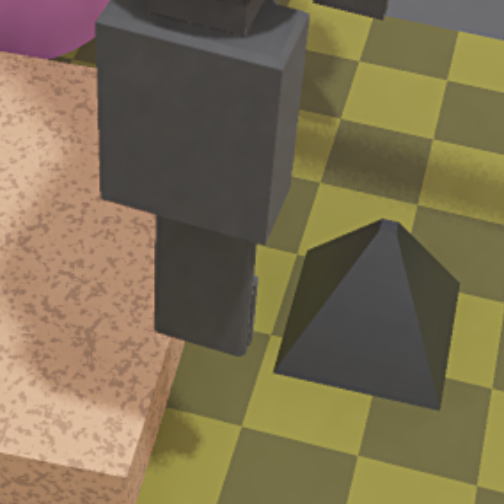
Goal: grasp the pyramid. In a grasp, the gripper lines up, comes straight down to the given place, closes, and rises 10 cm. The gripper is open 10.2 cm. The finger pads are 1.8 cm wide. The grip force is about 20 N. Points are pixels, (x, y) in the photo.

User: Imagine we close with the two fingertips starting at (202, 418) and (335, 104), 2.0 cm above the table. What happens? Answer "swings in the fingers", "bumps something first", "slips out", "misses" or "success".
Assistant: misses
